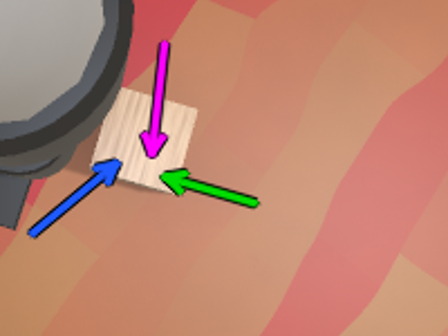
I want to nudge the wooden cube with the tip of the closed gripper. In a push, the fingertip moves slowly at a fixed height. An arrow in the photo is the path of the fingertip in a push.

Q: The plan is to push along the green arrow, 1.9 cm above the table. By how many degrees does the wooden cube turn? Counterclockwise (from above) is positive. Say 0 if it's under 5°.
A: -8

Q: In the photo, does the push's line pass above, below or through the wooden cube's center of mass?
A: Below it

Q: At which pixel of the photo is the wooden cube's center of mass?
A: [141, 142]

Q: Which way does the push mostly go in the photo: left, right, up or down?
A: left

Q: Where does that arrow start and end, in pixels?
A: From [254, 203] to [165, 177]
